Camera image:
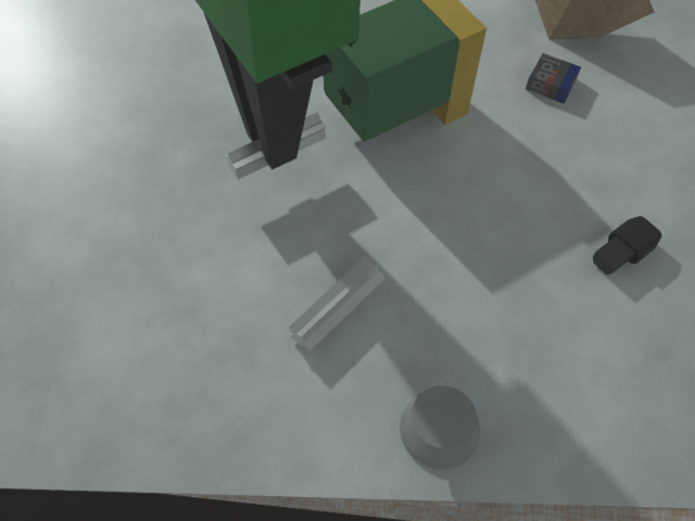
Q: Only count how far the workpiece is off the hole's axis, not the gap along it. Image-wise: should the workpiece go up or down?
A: Up
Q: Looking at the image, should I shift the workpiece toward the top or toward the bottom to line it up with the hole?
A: Shift it toward the top of the image.
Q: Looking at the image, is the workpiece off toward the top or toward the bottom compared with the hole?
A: It's off toward the bottom of the image.
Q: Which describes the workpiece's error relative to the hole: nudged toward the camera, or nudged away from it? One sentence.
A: It's nudged away from the camera.
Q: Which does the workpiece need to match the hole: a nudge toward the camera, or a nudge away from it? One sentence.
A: It needs a nudge toward the camera.
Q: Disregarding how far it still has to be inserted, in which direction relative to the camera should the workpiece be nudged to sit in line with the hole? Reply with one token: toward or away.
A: toward
